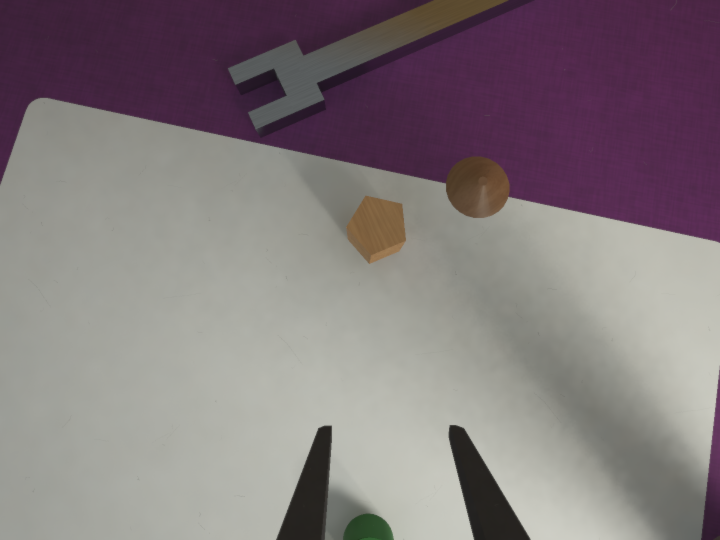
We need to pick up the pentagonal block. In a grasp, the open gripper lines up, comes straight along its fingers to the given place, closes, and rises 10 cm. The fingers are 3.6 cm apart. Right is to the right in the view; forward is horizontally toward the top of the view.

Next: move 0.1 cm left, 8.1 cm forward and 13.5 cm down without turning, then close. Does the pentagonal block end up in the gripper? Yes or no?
No

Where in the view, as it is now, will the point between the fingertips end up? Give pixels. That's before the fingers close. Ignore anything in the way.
(371, 248)

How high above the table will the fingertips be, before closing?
1.6 cm

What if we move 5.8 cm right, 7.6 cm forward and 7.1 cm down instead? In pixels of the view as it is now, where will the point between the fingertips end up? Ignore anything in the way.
(490, 236)

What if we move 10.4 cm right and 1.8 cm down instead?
(678, 414)
